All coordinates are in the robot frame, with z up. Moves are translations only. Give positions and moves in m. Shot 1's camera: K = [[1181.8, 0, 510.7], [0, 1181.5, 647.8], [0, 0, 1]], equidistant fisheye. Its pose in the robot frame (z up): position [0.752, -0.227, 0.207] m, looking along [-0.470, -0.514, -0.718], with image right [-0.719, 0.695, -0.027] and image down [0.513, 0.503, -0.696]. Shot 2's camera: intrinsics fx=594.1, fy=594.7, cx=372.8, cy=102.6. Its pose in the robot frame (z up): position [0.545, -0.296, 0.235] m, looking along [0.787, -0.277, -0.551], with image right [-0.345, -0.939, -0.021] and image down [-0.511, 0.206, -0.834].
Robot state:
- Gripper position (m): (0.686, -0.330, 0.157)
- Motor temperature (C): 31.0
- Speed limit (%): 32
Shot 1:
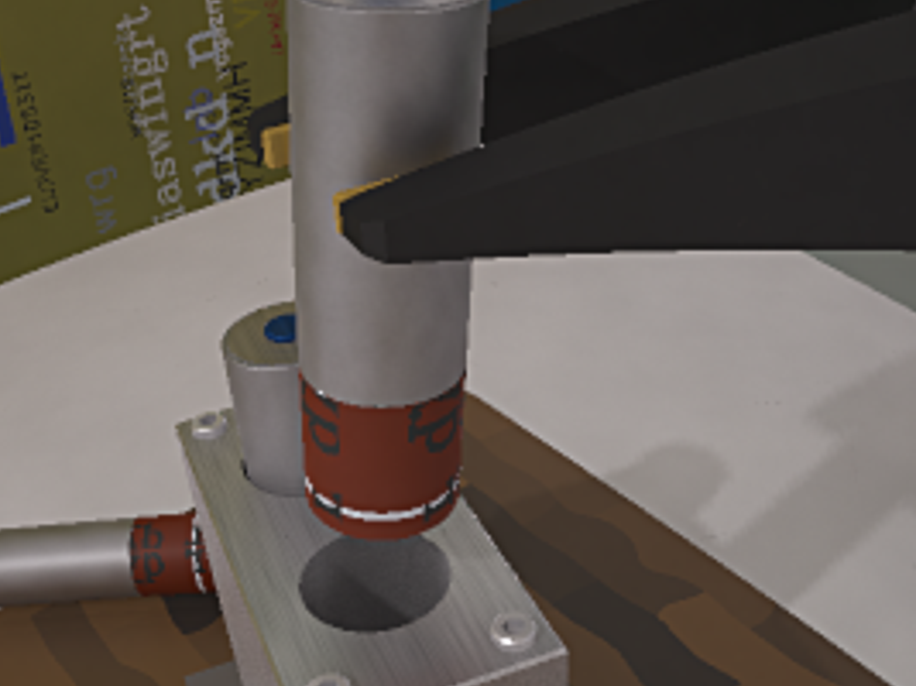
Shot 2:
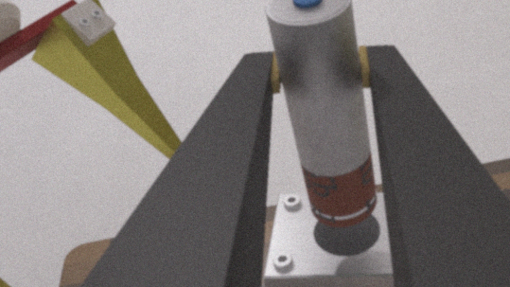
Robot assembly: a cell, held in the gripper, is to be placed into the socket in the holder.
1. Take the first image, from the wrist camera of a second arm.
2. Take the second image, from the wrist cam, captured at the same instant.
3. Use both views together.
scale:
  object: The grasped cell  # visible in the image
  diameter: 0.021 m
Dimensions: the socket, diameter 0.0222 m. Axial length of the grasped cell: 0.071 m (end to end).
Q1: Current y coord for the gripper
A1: -0.330

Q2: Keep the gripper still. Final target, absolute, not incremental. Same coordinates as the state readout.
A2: (0.686, -0.330, 0.157)

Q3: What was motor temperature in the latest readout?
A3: 31.0 C
